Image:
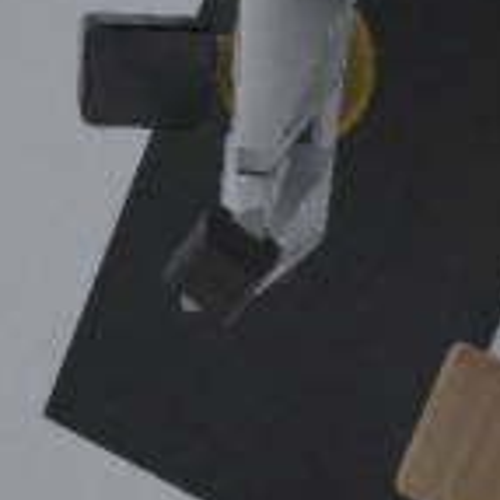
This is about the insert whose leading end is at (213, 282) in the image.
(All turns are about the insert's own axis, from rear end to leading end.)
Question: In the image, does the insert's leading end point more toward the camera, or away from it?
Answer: toward
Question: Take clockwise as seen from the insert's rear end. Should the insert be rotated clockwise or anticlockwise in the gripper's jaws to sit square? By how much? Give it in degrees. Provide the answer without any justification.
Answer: 30° clockwise
